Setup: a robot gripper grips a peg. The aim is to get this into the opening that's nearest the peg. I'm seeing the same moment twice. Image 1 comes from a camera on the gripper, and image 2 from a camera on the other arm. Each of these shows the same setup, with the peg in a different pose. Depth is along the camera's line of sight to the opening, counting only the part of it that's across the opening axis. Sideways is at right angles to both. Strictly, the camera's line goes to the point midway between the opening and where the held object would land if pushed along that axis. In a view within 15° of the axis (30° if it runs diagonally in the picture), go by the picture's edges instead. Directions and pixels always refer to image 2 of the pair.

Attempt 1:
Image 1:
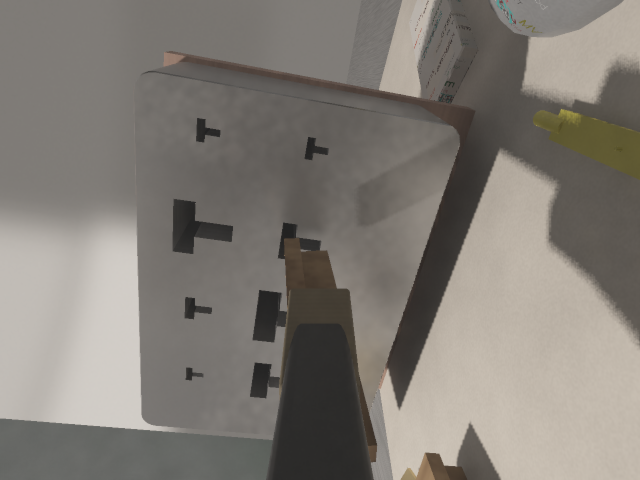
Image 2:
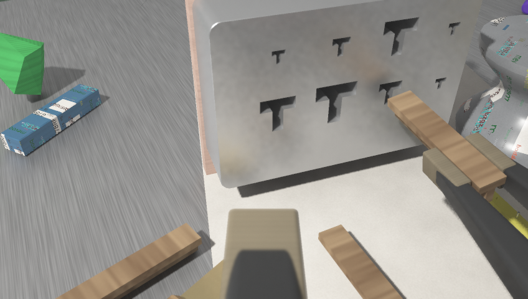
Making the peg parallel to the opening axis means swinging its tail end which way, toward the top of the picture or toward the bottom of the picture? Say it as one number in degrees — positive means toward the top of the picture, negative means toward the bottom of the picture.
0
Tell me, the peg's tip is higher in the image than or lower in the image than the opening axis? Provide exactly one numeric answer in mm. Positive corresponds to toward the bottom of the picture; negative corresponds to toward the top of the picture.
0.9
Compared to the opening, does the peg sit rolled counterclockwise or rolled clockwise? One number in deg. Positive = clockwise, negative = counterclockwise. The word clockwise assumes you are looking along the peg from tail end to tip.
-10
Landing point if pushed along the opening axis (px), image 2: (389, 96)
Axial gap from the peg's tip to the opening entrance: 8.6 mm

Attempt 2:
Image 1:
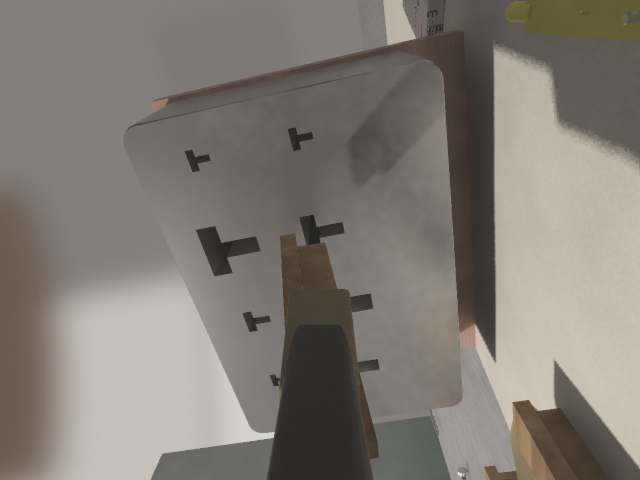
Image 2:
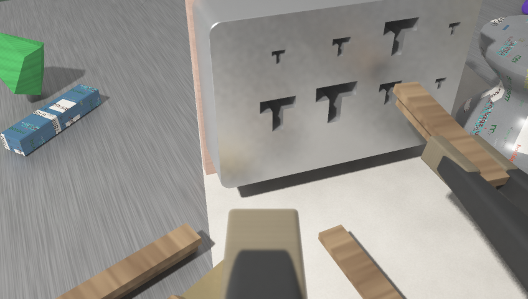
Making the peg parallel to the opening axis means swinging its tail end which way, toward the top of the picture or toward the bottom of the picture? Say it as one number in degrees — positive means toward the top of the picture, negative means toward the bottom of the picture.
4
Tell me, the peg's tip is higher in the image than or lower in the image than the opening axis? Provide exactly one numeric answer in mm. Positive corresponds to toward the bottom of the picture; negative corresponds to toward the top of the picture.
-4.2
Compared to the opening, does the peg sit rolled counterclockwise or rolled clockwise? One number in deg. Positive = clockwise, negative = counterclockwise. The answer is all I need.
5
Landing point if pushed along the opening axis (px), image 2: (391, 83)
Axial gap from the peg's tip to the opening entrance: 10.4 mm

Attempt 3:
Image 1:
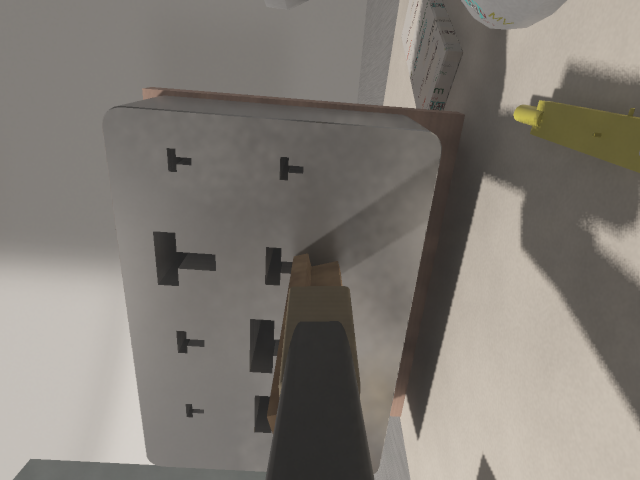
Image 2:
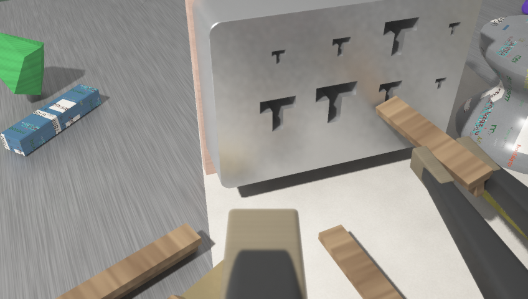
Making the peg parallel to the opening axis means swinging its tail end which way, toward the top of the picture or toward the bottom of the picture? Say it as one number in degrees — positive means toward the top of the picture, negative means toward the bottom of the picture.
-4
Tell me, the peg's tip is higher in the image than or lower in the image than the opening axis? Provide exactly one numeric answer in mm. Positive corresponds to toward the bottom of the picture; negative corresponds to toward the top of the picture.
6.8
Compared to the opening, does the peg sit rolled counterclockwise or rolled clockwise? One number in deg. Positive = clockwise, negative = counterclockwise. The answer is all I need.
-18
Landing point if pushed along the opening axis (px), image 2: (386, 109)
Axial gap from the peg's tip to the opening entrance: 0.7 mm

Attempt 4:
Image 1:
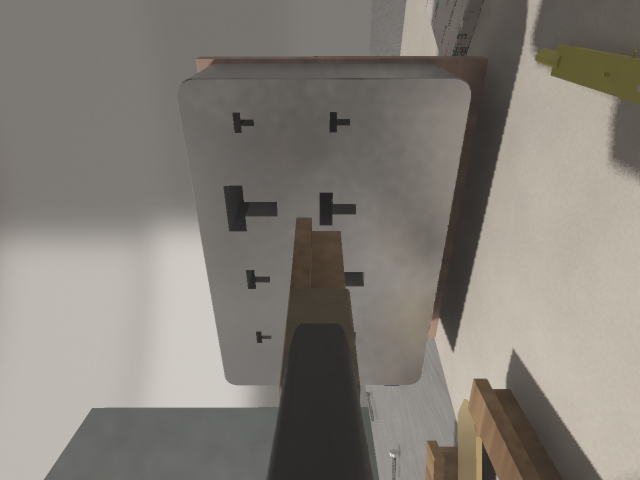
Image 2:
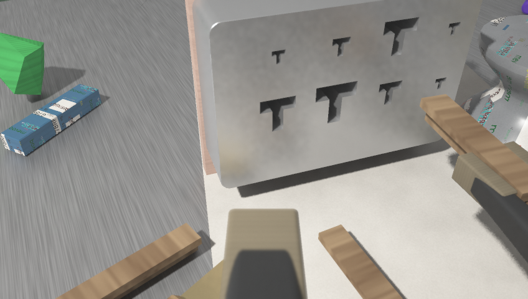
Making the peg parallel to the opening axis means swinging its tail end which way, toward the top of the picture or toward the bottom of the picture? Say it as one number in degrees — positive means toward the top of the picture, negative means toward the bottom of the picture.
2
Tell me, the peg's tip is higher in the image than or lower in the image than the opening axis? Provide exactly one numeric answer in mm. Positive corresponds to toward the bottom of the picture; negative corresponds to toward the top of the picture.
-8.0
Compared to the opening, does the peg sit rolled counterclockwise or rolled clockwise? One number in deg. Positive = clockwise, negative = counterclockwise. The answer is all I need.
0
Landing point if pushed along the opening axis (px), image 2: (399, 80)
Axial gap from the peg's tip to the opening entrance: 27.1 mm
